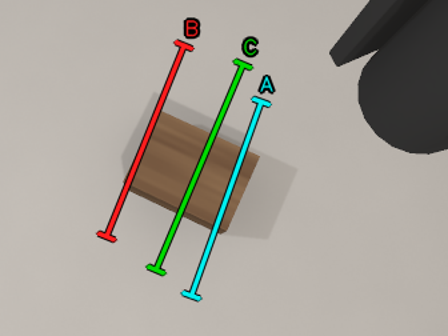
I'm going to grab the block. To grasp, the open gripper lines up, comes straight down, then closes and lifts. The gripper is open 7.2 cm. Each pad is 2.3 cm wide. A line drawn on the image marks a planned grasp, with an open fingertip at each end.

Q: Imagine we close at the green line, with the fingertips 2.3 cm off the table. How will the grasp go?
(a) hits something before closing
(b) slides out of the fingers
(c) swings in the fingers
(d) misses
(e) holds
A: d
